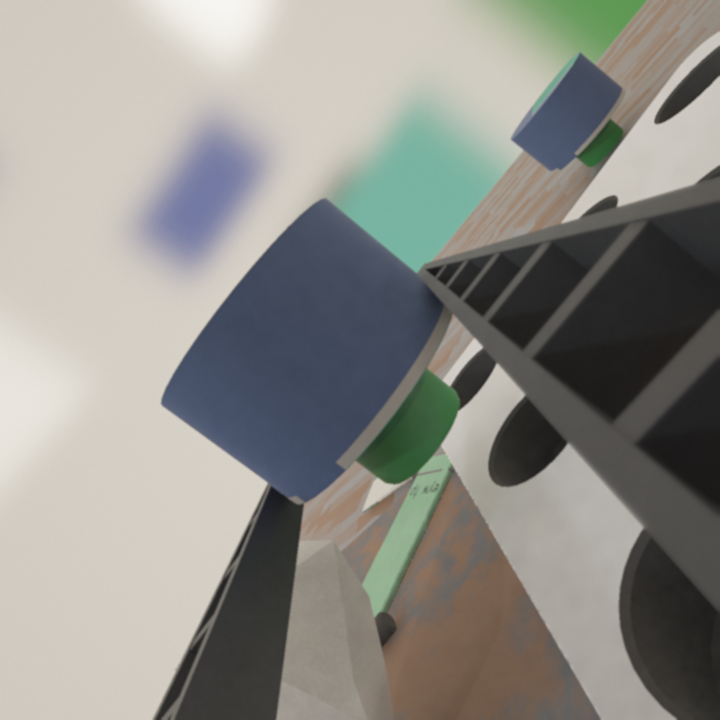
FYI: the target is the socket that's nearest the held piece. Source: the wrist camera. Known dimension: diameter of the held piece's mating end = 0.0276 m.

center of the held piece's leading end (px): (422, 438)
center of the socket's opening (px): (534, 427)
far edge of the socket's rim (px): (510, 415)
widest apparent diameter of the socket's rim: 131 px
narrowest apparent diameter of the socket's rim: 61 px
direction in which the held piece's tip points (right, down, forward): [0.78, 0.61, 0.12]
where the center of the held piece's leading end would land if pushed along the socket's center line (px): (487, 483)
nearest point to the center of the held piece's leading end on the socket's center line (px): (468, 379)
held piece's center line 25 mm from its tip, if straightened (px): (336, 378)
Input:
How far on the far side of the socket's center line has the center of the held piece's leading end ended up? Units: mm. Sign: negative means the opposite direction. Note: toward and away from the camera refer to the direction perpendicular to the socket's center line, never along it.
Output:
2.4
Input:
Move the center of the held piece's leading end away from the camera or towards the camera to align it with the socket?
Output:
towards
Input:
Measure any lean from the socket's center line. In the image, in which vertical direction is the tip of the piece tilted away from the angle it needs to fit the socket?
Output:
Down
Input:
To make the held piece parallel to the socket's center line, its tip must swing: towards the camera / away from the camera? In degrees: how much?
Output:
1° towards
